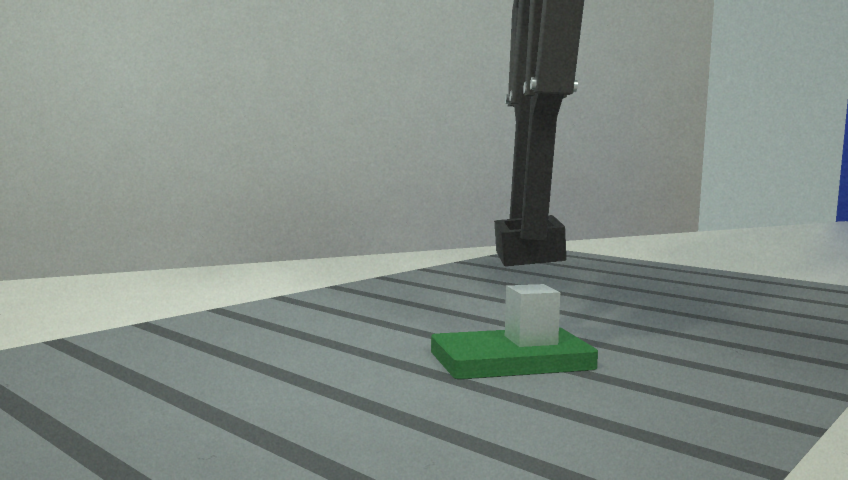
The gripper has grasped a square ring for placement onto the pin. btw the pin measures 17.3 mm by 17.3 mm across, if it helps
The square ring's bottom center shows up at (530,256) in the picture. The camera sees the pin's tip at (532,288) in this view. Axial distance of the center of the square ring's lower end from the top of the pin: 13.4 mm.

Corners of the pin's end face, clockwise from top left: (506,285), (543,284), (560,292), (521,294)
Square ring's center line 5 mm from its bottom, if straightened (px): (530,244)
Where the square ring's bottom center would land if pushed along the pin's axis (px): (529,287)
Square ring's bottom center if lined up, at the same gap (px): (533,257)
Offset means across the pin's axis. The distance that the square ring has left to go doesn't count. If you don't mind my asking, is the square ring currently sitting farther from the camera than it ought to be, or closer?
farther
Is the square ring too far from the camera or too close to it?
Too far from the camera, by 3.1 mm.
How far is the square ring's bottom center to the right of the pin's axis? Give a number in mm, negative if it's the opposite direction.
-1.5
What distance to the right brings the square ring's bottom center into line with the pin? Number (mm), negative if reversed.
1.5
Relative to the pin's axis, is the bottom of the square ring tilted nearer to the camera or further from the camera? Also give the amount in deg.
6° further
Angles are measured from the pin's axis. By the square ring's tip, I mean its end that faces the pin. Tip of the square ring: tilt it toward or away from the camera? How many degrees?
Toward, 6°
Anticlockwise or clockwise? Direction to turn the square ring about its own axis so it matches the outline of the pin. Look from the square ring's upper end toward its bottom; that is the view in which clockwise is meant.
Anticlockwise
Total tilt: 7°
